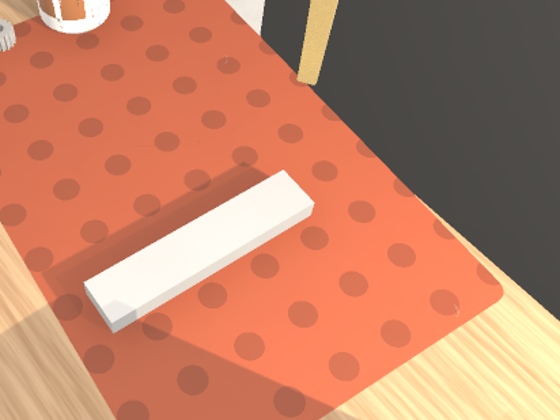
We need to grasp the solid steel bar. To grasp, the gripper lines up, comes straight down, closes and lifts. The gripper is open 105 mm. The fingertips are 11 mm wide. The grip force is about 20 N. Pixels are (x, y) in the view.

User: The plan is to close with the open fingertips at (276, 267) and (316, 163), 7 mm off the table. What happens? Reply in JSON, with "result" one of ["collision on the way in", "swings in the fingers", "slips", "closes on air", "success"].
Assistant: {"result": "slips"}
